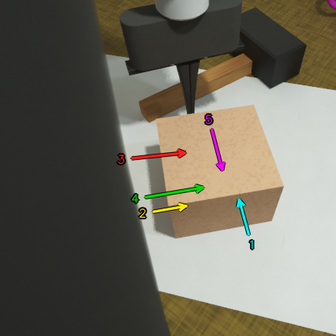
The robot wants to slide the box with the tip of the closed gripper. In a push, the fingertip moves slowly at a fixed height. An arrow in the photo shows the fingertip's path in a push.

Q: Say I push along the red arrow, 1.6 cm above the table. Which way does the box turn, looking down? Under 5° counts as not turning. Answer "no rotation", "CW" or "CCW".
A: CW
